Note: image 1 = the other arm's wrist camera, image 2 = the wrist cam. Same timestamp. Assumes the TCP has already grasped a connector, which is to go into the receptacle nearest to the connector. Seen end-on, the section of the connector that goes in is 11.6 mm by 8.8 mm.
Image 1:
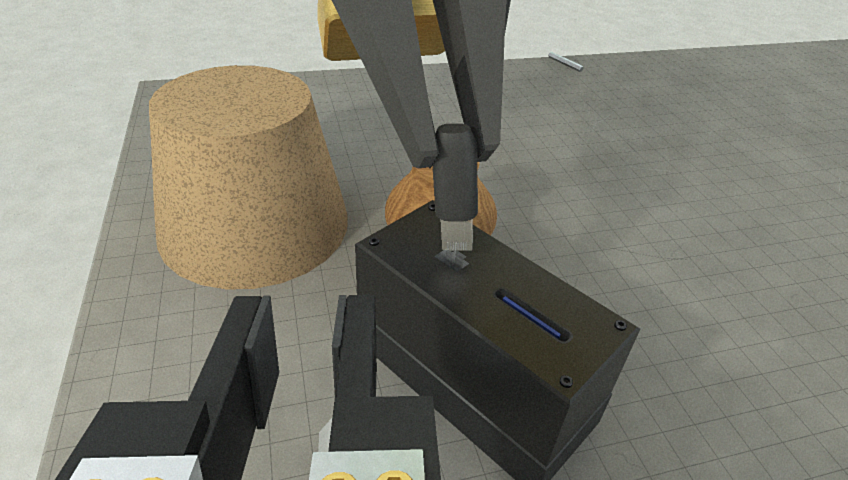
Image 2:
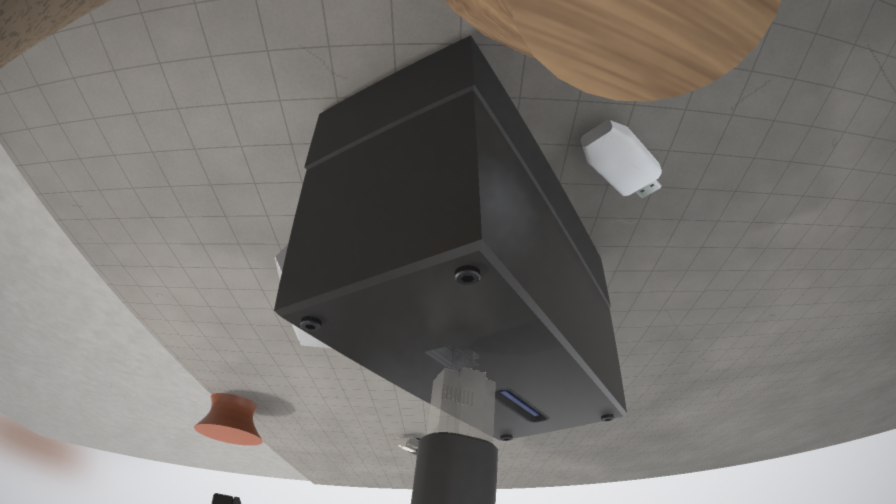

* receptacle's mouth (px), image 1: (451, 259)
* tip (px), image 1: (457, 245)
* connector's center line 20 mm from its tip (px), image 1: (456, 202)
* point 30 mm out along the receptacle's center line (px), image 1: (458, 198)
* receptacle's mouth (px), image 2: (452, 358)
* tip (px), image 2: (464, 380)
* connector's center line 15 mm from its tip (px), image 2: (458, 445)
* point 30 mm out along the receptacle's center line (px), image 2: (453, 493)
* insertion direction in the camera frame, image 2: [0.00, -0.80, 0.59]
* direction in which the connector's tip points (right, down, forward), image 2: [0.09, -0.73, 0.68]
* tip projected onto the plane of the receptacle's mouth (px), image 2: (463, 355)
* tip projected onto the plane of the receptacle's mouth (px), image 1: (456, 256)

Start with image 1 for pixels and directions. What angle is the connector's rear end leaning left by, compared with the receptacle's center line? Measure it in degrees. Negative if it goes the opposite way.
7

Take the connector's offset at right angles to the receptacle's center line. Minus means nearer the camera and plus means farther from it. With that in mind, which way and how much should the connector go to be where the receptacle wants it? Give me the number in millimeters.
-2 mm

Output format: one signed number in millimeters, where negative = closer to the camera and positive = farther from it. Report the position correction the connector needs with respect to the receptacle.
-2

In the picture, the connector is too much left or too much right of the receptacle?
Too much right

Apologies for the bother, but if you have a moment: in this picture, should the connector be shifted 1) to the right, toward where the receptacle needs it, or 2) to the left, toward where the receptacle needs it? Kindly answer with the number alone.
2

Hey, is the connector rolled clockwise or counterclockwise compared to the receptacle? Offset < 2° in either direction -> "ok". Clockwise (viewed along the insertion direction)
counterclockwise

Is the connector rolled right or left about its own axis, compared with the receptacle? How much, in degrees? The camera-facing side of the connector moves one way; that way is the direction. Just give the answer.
38° right

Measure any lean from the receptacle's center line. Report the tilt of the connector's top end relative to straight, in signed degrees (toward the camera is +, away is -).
-4°

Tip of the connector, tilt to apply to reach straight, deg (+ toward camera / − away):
-4°
